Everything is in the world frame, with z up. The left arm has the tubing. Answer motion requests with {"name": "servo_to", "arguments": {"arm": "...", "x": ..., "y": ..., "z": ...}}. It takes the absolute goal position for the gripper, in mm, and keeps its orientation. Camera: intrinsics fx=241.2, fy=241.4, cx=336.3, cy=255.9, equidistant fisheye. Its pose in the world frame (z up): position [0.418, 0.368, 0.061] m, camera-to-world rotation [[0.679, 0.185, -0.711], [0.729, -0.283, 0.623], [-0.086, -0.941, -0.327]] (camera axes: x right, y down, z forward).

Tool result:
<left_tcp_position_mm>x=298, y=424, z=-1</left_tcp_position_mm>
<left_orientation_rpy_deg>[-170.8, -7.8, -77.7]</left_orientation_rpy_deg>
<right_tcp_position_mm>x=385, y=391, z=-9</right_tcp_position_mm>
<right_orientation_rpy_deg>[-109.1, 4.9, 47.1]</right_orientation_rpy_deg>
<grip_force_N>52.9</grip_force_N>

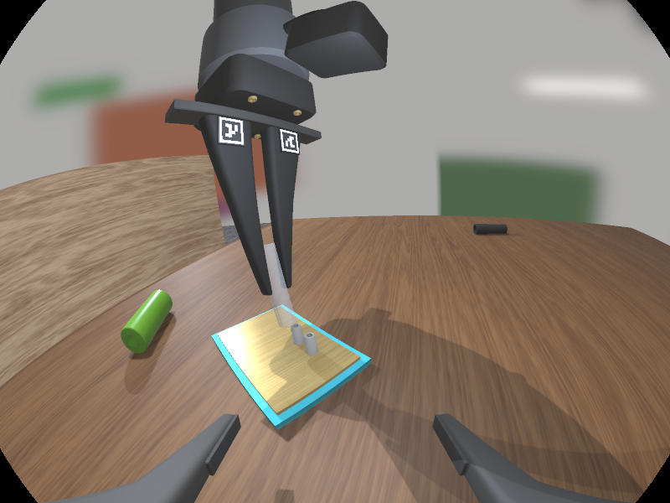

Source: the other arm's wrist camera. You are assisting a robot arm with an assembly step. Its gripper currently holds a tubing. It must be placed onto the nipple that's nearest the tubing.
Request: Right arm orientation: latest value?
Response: [-109.1, 4.9, 47.1]
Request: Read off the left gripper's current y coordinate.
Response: 424
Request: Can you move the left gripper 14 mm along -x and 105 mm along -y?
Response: {"name": "servo_to", "arguments": {"arm": "left", "x": 284, "y": 319, "z": -1}}
